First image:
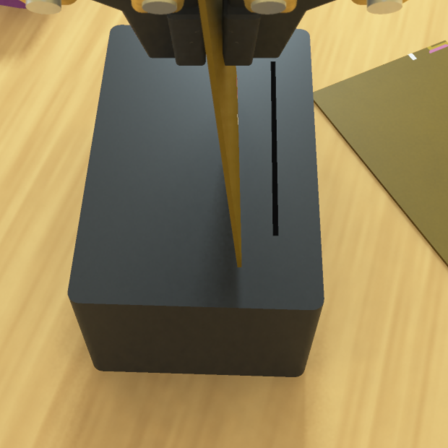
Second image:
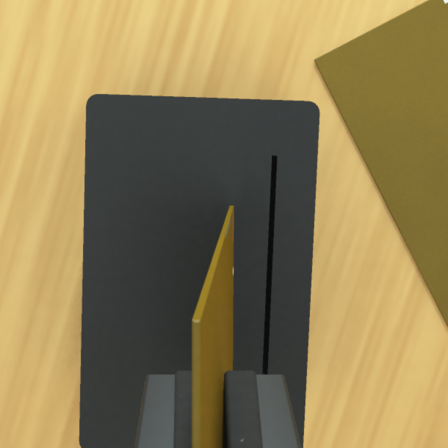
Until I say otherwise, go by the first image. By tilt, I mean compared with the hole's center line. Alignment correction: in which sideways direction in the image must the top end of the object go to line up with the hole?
Right

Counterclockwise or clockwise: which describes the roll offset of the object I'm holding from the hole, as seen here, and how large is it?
Counterclockwise, 2°.

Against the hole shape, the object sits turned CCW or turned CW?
CCW

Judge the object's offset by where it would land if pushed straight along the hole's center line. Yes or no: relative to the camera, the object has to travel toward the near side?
No

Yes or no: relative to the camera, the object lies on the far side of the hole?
No

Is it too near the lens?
Yes

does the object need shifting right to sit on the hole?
yes
